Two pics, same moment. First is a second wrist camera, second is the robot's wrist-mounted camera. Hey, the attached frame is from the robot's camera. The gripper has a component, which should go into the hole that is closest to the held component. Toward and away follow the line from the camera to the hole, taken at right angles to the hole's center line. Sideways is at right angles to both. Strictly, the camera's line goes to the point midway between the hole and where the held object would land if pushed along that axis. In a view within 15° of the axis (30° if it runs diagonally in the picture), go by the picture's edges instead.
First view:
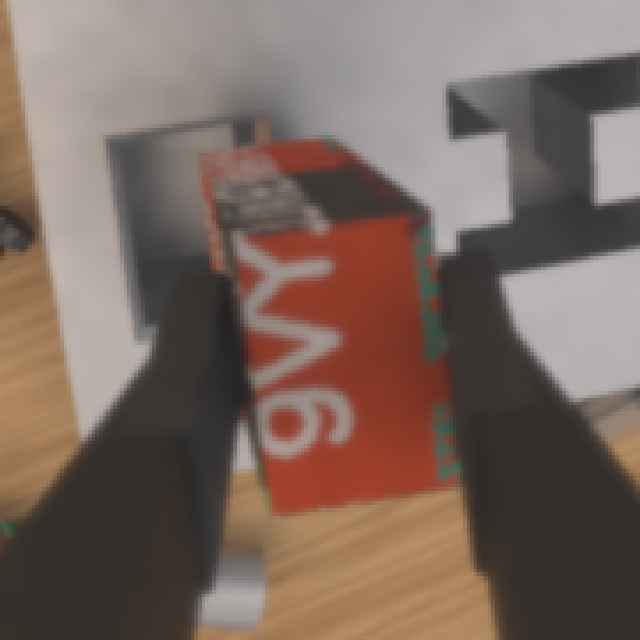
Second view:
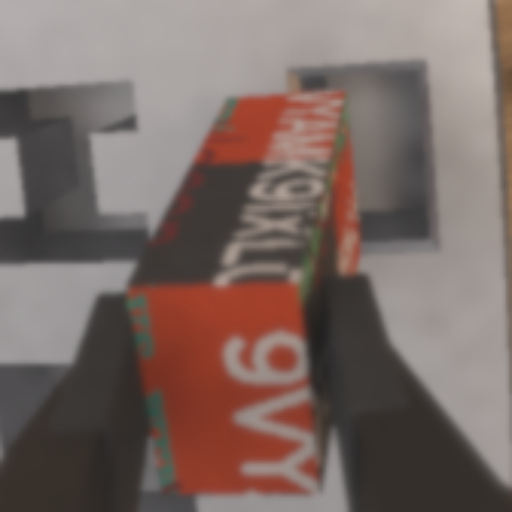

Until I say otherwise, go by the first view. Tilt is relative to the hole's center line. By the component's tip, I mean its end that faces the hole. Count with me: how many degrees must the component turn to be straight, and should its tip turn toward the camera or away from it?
11 degrees, toward the camera.
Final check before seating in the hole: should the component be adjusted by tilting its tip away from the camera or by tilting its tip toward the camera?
It should be adjusted by tilting its tip 11° toward the camera.
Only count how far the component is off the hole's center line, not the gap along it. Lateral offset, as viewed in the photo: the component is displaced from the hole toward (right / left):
Right
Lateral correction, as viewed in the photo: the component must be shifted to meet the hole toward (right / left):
Left
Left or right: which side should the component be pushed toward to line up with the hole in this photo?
left
